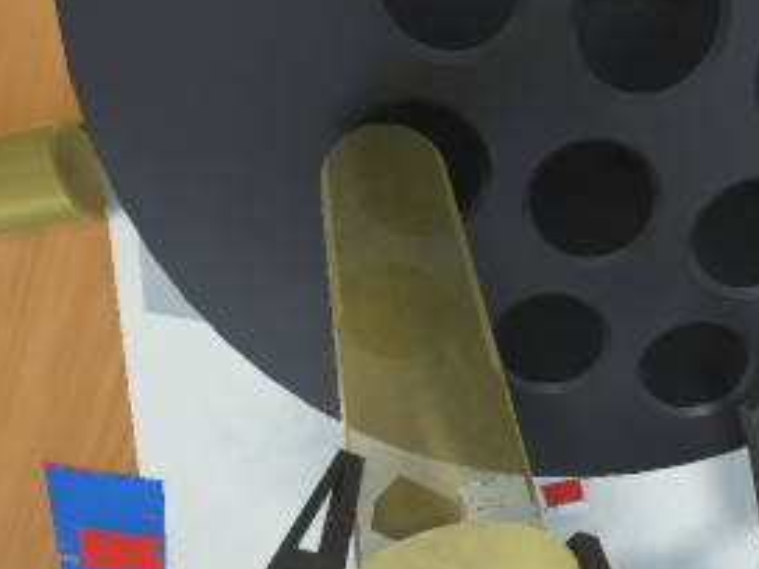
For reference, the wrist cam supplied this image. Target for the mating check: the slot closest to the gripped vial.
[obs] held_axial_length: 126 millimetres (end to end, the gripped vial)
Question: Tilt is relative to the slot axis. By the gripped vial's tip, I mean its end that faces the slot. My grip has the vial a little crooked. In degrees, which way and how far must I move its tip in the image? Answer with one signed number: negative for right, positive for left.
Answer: -11°
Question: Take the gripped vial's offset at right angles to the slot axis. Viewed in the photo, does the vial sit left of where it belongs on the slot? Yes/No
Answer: Yes
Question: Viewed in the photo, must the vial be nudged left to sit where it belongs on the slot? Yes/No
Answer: No
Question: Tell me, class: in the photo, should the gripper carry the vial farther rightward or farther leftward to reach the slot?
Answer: It should carry it farther rightward.
